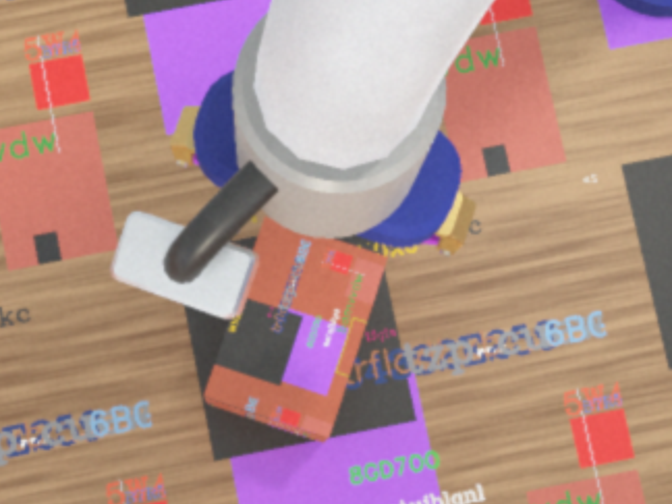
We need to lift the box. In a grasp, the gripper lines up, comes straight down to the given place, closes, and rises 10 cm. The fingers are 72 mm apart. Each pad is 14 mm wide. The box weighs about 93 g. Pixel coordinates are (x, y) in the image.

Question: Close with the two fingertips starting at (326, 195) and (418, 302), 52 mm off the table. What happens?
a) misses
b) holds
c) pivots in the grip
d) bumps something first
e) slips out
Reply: e
